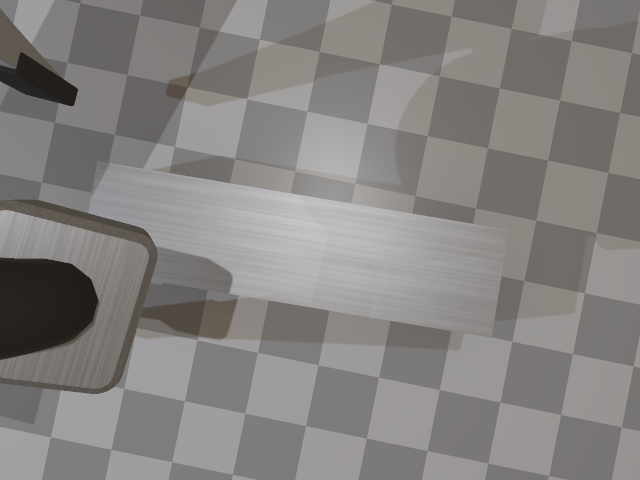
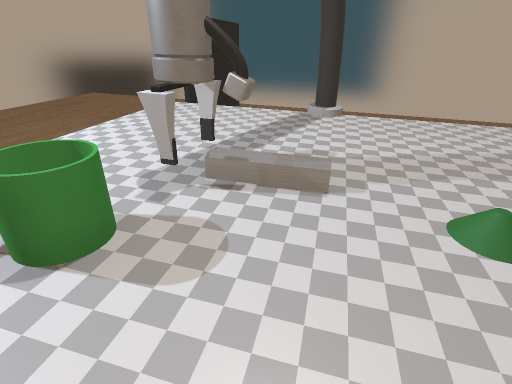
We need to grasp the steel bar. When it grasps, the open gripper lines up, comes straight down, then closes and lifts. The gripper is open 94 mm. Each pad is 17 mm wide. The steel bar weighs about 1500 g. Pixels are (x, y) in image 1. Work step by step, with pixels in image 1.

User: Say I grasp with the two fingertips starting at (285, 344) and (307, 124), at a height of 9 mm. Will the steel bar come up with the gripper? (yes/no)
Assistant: Way in: clear.
The fingers overlap it by 20 mm from their tips.
Width at the pads: 42 mm
Once gripped, the pads press on it head-on.
Weight: about 1500 g
Center of mass: (296, 248), 1 mm horizontally from the middle of where it's gripped
The pads can hold that.
Answer: yes
